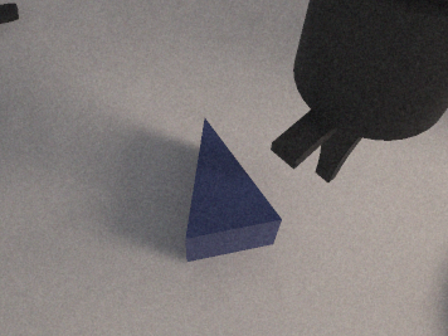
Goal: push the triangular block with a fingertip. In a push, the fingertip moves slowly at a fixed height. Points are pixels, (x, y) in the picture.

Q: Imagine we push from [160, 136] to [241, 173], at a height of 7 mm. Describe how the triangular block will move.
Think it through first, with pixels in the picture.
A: In the picture, it goes mostly right.
The center of mass is at [222, 202]. Projected to the push's height, it's at [221, 209].
The push's line passes above the center of mass.
Pushing right, above the center of mass, turns it clockwise.
Answer: It slides, and turns clockwise by about 40° (seen from above).
